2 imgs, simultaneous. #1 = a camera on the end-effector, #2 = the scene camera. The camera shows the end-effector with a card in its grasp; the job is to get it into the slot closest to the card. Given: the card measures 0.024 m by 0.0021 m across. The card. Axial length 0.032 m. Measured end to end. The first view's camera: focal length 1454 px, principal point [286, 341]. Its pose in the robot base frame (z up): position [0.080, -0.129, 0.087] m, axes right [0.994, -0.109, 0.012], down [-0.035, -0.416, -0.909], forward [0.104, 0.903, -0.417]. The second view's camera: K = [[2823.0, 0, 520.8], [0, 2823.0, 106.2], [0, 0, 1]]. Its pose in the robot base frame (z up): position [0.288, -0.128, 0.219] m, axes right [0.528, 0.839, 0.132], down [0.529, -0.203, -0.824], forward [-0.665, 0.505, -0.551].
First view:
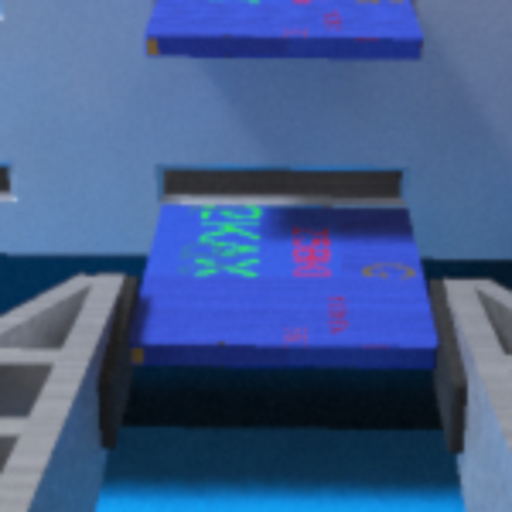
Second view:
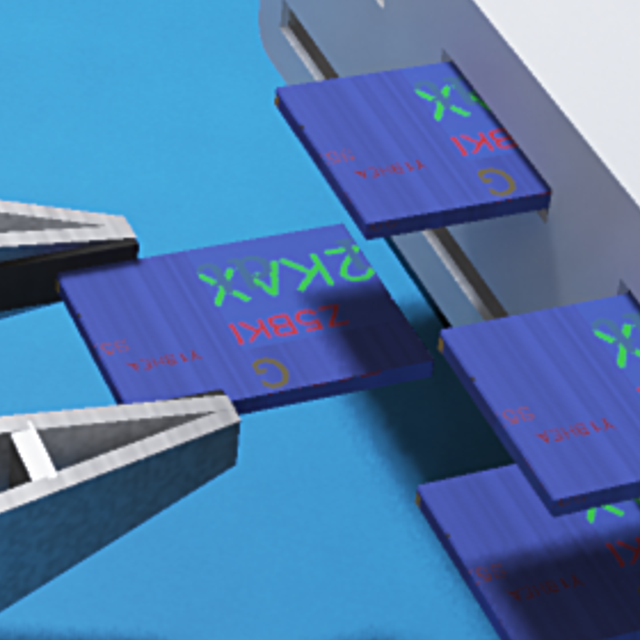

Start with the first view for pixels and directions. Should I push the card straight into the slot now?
Yes. It's lined up and straight, so slide it straight in.
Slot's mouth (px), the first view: [282, 185]
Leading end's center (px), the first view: [284, 216]
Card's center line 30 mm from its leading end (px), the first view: [283, 345]
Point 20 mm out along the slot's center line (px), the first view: [281, 255]
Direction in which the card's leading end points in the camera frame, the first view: [0.00, -0.42, 0.91]
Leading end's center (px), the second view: [387, 297]
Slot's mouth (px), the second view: [470, 280]
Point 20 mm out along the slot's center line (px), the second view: [294, 313]
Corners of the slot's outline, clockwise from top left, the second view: [424, 202], [522, 341], [518, 363], [421, 224]
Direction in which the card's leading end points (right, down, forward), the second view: [0.89, -0.14, 0.43]
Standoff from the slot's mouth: 9.7 mm
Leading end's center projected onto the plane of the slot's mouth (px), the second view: [471, 281]
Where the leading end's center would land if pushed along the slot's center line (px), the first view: [285, 184]
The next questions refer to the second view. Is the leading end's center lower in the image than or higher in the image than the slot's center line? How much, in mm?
Lower, 0.1 mm
